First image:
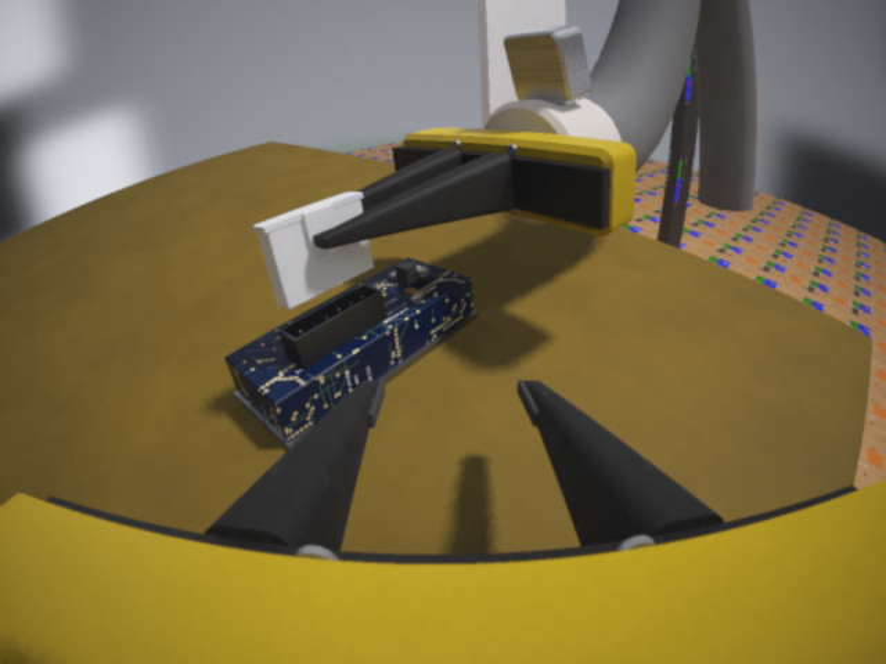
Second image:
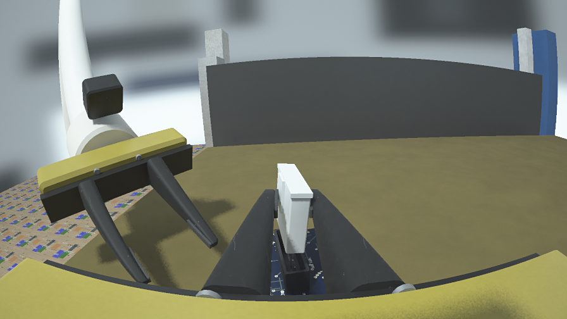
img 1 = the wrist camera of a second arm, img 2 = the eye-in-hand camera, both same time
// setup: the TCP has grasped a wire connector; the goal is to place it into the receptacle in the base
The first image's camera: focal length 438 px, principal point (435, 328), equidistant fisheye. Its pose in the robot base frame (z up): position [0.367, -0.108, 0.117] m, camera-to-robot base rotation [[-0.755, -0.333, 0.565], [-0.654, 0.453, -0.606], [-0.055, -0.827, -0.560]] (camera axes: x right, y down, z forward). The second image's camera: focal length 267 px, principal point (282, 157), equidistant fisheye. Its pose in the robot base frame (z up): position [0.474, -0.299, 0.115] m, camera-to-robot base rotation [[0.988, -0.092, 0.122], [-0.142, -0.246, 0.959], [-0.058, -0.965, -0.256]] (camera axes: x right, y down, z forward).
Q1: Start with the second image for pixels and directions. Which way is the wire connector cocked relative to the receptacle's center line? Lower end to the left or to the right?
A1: left

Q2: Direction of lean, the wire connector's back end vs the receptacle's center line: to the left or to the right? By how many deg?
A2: right, 7 degrees

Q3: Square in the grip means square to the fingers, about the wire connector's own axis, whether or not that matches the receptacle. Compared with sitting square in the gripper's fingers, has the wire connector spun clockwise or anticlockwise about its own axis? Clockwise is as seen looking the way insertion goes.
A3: anticlockwise
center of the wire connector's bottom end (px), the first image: (327, 285)
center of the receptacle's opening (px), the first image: (332, 309)
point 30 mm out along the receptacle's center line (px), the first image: (317, 235)
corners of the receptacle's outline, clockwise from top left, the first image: (282, 329), (363, 285), (378, 291), (295, 338)
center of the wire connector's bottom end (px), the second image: (288, 231)
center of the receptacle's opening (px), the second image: (289, 247)
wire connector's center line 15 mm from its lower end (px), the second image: (290, 204)
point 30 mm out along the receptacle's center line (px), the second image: (286, 195)
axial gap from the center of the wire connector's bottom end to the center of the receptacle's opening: 10.2 mm
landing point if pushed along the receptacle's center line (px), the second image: (289, 247)
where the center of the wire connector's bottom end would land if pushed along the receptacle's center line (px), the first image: (332, 309)
